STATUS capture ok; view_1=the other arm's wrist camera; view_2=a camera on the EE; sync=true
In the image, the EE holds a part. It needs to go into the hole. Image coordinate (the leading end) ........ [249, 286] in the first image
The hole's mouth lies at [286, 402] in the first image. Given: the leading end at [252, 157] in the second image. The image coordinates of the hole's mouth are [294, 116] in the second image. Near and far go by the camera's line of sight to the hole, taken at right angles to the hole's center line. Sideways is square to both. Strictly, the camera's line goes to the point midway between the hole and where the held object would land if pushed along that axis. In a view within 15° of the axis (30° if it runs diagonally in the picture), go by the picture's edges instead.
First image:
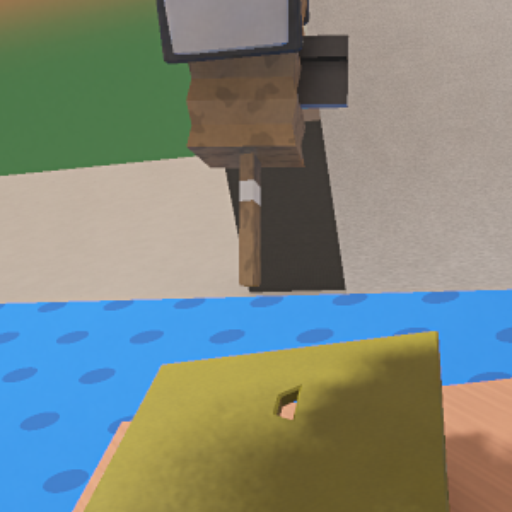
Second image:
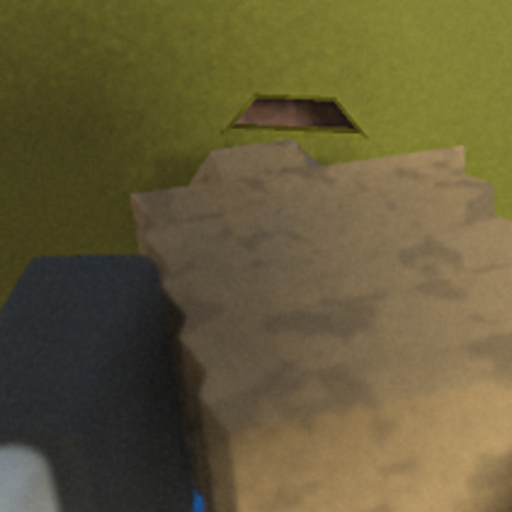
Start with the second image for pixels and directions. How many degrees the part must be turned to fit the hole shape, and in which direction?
4° clockwise
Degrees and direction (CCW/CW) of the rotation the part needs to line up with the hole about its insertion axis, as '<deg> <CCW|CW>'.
4 CW
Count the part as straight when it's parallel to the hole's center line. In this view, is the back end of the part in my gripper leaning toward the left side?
No
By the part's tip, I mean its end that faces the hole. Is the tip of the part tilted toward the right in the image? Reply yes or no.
no
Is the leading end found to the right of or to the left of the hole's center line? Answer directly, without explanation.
Left
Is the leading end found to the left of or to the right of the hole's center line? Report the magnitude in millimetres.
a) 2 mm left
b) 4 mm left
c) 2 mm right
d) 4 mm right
a
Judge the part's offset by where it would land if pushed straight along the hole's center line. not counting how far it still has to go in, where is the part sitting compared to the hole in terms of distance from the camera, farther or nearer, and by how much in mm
nearer, 2 mm
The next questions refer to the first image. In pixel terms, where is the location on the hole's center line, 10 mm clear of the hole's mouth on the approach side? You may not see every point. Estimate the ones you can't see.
[276, 348]
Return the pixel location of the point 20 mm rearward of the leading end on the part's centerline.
[249, 155]
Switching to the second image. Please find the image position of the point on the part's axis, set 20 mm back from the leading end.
[310, 272]
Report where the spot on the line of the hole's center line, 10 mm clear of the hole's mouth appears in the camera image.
[281, 146]
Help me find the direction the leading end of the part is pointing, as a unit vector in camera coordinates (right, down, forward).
[-0.31, -0.60, 0.74]
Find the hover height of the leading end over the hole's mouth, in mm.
21
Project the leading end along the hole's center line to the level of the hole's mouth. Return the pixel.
[285, 91]
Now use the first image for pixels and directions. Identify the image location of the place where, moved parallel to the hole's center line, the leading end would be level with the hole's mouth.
[272, 406]
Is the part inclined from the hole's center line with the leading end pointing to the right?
No
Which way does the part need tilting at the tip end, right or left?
Right
